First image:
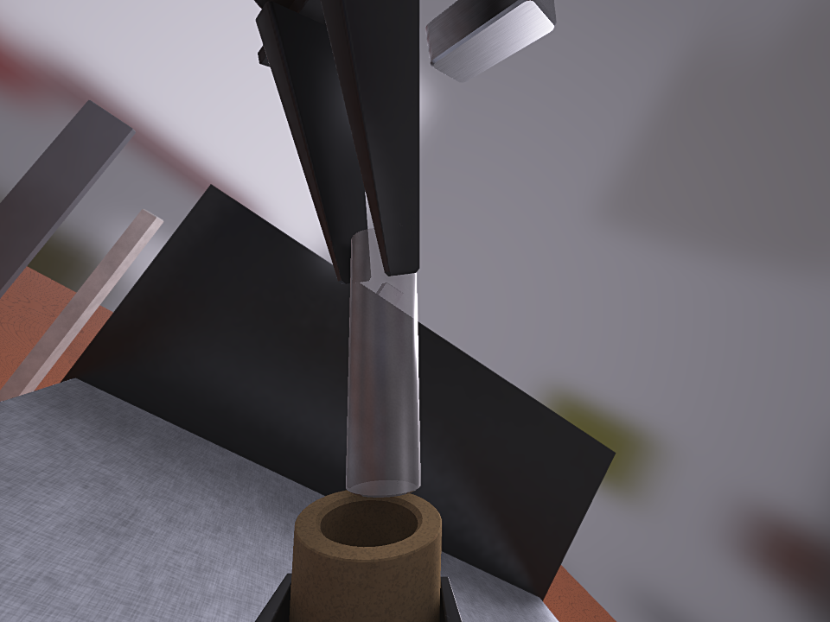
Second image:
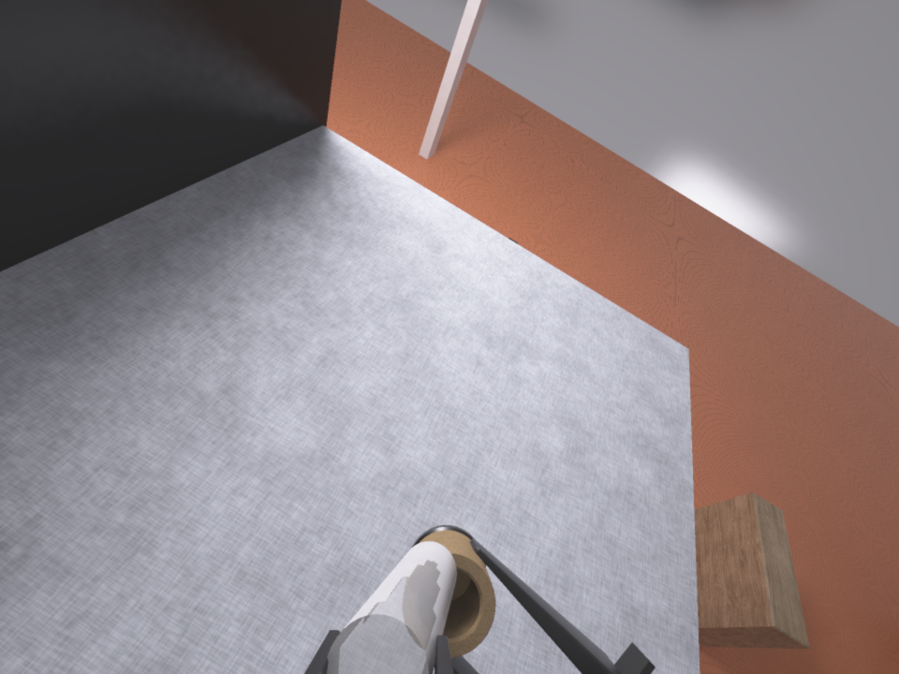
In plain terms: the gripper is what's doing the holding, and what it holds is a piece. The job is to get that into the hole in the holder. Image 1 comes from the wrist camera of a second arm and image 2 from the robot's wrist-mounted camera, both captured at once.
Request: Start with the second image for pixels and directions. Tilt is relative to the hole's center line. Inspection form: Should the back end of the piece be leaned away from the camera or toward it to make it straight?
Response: The back end should be leaned 5° away from the camera.
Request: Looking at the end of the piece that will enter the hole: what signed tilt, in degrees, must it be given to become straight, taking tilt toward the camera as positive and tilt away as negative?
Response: 5°
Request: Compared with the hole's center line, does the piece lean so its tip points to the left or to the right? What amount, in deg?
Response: Right, 7°
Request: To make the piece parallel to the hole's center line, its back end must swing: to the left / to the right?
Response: Right
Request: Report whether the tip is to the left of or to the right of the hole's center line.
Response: Left
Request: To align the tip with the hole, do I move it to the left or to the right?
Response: Right
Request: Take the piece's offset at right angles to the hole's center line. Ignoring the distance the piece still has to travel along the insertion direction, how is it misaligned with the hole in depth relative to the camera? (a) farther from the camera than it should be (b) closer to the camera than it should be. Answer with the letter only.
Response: b
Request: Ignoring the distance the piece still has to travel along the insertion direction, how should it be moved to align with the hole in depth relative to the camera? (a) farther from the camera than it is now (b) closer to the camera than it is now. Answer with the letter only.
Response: a
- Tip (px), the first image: (383, 488)
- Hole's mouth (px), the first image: (369, 516)
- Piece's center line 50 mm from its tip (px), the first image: (383, 356)
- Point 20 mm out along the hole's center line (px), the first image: (372, 454)
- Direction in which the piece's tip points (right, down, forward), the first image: [0.02, 0.98, -0.22]
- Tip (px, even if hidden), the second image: (429, 571)
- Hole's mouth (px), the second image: (449, 604)
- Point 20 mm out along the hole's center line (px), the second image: (451, 623)
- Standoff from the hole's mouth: 2.0 mm
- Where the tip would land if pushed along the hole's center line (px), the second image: (429, 570)
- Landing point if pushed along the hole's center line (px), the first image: (383, 493)
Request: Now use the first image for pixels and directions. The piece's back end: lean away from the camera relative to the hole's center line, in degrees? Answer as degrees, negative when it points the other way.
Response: 8
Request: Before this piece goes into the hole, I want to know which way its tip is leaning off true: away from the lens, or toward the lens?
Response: Toward the lens
